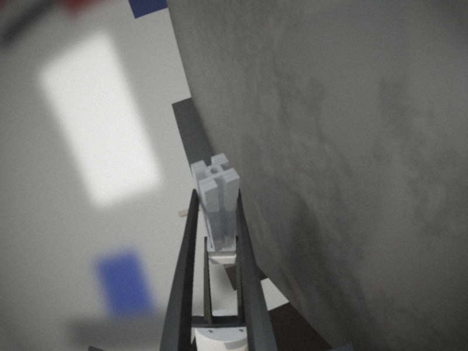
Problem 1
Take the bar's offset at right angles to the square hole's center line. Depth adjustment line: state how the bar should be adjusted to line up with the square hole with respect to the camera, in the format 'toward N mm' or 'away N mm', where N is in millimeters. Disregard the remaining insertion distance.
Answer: away 4.4 mm
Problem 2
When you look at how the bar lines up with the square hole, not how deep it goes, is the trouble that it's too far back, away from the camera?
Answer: No
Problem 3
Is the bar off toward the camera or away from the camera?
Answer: toward the camera
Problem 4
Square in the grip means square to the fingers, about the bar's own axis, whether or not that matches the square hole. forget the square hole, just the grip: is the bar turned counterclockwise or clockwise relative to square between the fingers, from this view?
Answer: counterclockwise
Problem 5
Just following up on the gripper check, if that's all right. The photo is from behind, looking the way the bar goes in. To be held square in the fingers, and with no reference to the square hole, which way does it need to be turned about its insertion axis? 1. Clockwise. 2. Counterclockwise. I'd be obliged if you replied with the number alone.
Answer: 1
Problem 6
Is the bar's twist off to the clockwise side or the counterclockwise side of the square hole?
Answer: counterclockwise
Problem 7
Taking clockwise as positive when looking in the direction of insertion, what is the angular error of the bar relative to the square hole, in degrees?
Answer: -25°
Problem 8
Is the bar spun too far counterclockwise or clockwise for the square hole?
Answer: Counterclockwise
